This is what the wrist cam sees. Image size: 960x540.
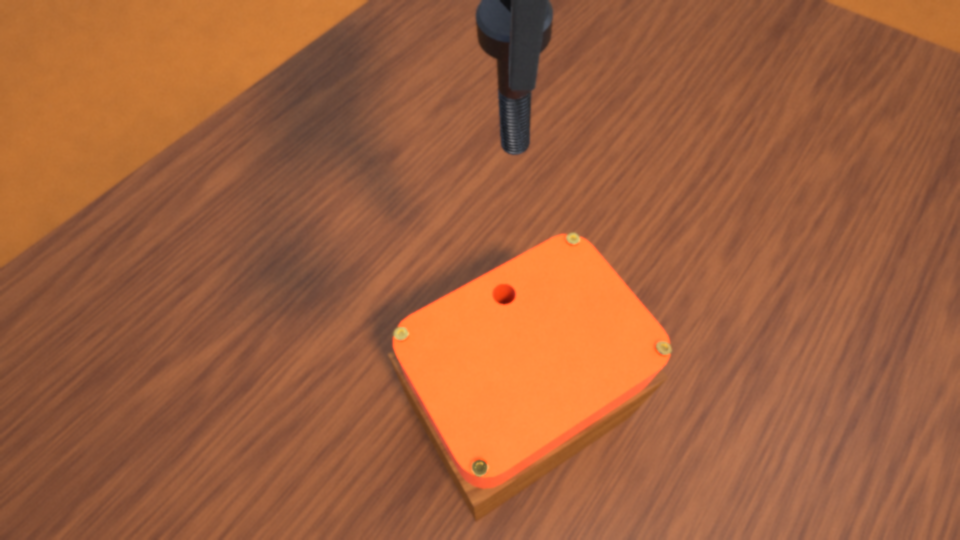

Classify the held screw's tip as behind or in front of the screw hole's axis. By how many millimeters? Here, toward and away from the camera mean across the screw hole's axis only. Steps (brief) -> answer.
Tip at (515, 143), screw hole at (504, 294)
Gap along the axis ≈ 83.1 mm
Pushed straight in, it lands at (504, 286)
Its miss has a component of 7.4 px away from the viewer
Scale that way ≈ 2.23 px/mm
Offset = 7.4 / 2.23 = 3.3 mm
Final answer: Behind, 3.3 mm

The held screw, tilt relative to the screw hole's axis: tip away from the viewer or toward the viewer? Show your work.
If it were straight, the held screw would be seen about 42° from end-on
It's seen about 36° from end-on
Its top leans 42 - 36 = 6° toward the viewer, so its tip points away from the viewer
Final answer: Away

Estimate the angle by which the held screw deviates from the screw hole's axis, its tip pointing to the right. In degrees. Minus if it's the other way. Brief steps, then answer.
Tip at (515, 143)
10 mm back along its center line: (514, 119)
If it were straight, that would be at (517, 115)
The difference has a component of 2.0 px to the left
At about 4.0 px/mm, that's 2.0 / 4.0 = 0.5 mm
Its top leans asin(0.5 / 10) = 3° that way, so its tip points to the right
Final answer: 3
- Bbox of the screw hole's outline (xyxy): [492, 283, 515, 304]
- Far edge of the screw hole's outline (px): (504, 283)
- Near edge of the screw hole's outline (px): (503, 304)
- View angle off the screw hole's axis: 27°
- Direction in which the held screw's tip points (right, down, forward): [0.06, 0.39, 0.92]
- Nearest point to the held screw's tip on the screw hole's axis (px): (515, 153)
